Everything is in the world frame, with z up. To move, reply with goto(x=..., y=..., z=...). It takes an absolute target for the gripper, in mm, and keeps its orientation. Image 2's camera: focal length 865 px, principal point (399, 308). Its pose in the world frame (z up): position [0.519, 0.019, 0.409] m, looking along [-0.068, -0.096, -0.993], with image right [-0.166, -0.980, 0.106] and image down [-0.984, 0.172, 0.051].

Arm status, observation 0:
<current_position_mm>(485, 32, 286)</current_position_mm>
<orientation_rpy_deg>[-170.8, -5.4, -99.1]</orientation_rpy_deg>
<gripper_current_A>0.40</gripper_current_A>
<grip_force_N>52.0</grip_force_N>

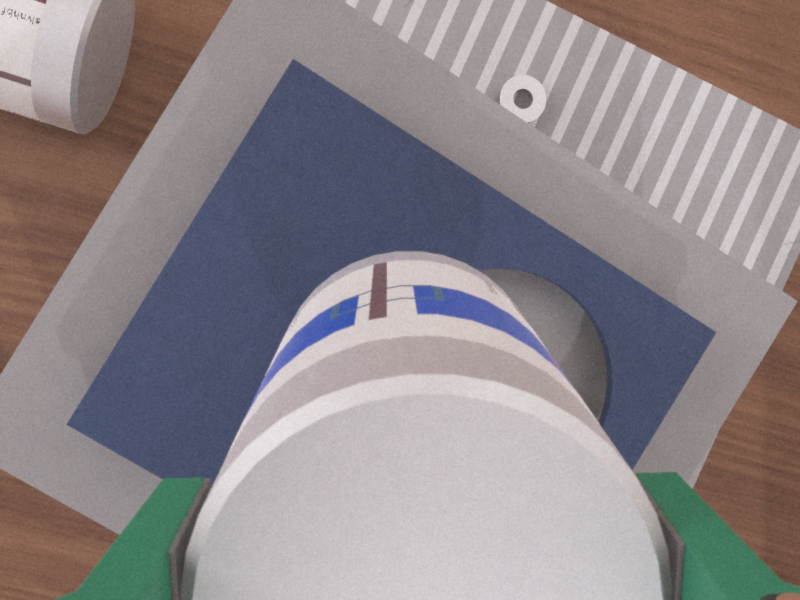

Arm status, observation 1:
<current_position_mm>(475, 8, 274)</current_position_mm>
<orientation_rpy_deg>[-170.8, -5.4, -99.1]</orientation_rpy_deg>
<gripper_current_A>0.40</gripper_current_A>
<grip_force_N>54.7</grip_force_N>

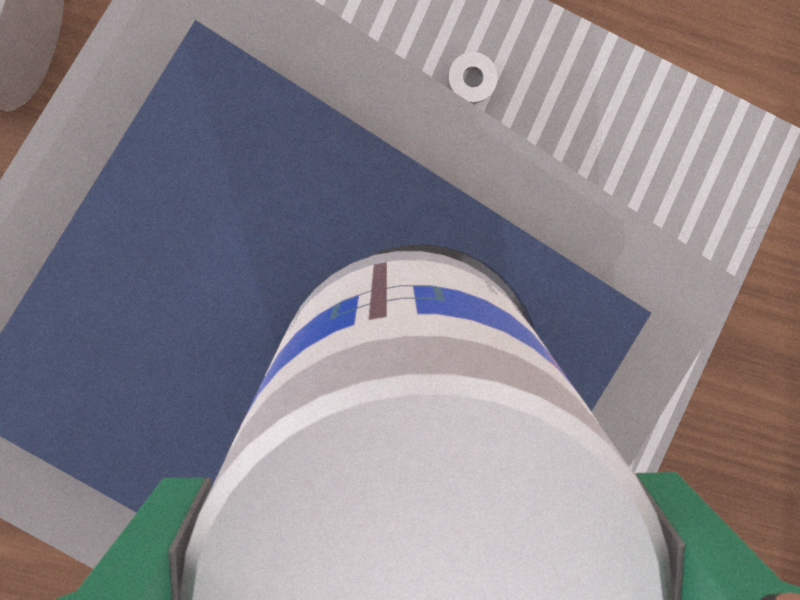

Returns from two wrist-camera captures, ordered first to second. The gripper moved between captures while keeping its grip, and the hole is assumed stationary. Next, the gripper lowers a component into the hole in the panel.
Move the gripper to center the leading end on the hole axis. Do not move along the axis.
goto(x=475, y=3, z=274)
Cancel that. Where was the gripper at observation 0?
(485, 32, 286)
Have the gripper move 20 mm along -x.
goto(x=455, y=8, z=274)
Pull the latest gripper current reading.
0.40 A
